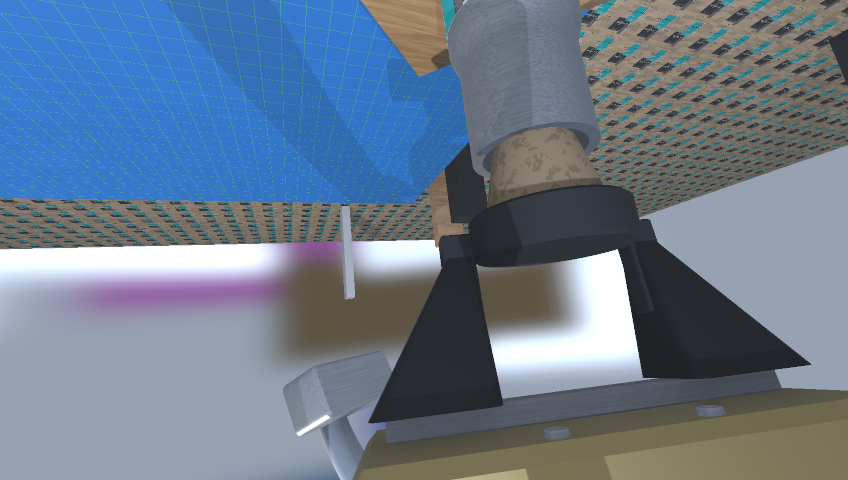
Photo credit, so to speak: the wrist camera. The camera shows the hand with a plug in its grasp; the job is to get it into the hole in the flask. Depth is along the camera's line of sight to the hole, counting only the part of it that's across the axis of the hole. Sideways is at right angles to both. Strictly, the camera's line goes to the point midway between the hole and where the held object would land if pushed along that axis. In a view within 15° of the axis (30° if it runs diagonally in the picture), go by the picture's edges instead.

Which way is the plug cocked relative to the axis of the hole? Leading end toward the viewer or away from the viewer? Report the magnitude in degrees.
0 degrees
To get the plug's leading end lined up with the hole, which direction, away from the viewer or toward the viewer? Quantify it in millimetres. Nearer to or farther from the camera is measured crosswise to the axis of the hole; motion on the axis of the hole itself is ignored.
Away, 6 mm
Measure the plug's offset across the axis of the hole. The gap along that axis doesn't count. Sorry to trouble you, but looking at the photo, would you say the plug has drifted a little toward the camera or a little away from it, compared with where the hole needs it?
toward
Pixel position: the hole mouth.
(534, 155)
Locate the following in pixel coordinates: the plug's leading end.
(533, 148)
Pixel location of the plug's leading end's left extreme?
(493, 158)
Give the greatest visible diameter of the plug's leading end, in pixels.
85 px
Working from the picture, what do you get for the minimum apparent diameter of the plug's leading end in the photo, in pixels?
33 px
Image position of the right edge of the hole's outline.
(589, 142)
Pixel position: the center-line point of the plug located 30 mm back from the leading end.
(550, 241)
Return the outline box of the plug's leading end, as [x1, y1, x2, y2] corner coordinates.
[493, 127, 575, 165]
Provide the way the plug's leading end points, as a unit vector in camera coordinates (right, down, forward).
[-0.10, -0.97, 0.22]
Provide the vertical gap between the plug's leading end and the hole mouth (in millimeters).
0 mm
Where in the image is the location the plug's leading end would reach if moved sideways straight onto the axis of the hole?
(534, 155)
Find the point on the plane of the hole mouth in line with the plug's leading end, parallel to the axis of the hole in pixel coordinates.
(532, 148)
